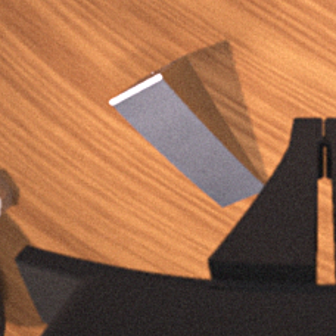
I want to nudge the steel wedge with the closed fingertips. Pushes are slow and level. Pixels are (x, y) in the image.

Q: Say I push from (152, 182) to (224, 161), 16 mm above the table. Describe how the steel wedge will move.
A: It slides, and turns counterclockwise by about 40° (seen from above).

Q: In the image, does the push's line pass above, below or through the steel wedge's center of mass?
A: Below it

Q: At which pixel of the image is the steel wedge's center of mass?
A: (184, 125)

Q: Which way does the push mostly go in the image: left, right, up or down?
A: right
